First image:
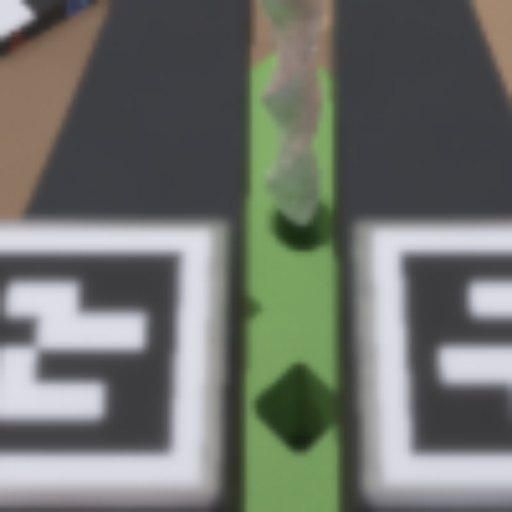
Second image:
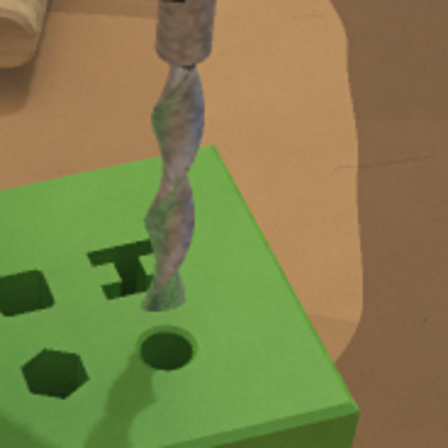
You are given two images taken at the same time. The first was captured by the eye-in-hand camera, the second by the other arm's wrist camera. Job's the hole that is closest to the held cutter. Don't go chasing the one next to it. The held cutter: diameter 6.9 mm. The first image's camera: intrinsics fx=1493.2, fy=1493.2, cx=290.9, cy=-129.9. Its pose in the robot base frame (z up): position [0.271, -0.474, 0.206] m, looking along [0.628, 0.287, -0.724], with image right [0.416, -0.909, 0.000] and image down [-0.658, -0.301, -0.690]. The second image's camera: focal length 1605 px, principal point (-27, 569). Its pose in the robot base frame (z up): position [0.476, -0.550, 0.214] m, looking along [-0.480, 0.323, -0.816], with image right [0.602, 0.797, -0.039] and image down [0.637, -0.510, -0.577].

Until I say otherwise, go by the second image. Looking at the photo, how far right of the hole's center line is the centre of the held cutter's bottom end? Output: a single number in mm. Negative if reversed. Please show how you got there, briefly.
Bottom at (162, 303), hole at (166, 347)
Gap along the axis ≈ 6.8 mm
Pushed straight in, it lands at (160, 336)
Its miss has a component of 7.5 px left
Scale that way ≈ 6.87 px/mm
Offset = 7.5 / 6.87 = 1.1 mm
So: -1.1
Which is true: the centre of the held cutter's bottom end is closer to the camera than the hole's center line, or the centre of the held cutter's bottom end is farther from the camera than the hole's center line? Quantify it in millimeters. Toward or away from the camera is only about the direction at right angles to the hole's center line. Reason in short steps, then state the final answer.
The second image: bottom at (162, 303), hole at (166, 347)
The first image: bottom at (291, 204), hole at (304, 220)
Let g be the gap along the axis, d the offset away from the second image's camera, and s the offset to the right in the second image
s ≈ -1.1 mm
In the second image it looks 6.3 mm out along the axis: 0.69 g + 0.73 d = 6.3
In the first image it looks -1.6 mm across the axis (right is positive): -0.93 d - 0.37 s = -1.6
Solving: g = 6.8 mm, d = 2.2 mm
So: Farther, 2.2 mm
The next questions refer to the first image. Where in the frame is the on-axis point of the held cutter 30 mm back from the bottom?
(291, 55)
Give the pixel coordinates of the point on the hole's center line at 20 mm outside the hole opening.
(305, 130)
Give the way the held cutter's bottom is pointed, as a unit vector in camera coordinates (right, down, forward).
[0.00, 0.69, 0.72]
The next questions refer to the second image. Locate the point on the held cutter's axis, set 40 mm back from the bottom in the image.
(181, 71)
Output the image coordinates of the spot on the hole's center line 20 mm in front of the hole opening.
(175, 246)
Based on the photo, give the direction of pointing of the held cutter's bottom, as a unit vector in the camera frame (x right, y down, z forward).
[0.04, 0.58, 0.82]
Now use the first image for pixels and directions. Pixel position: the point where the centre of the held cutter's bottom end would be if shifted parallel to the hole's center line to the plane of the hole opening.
(291, 233)
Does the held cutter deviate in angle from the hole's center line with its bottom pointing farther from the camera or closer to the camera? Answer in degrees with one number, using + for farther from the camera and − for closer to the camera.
0
